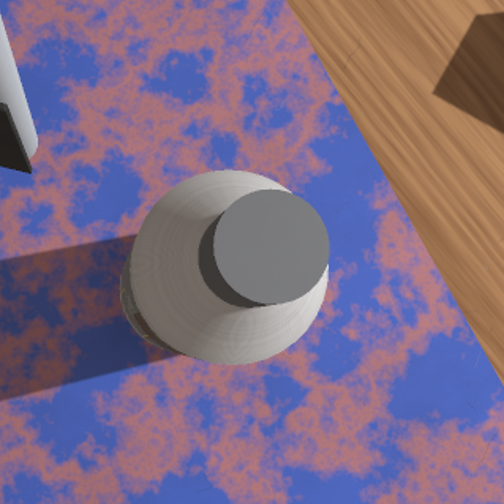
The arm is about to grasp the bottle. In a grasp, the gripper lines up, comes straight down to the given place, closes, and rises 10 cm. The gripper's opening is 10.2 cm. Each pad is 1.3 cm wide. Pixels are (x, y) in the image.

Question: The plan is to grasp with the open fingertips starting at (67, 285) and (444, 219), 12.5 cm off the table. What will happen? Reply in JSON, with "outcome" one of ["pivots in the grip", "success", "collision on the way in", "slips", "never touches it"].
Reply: {"outcome": "success"}
